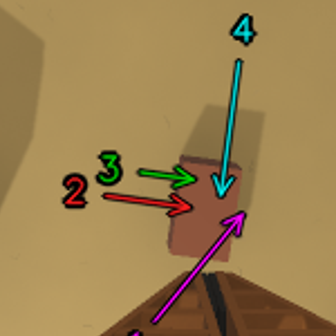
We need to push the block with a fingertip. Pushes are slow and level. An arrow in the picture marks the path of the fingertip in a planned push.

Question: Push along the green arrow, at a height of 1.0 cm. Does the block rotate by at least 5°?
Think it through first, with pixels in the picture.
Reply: The push goes from (140, 172) to (193, 179).
In the picture, it goes mostly right.
The center of mass is at (203, 207).
The push's line passes above the center of mass.
Pushing right, above the center of mass, turns it clockwise.
Answer: Yes.
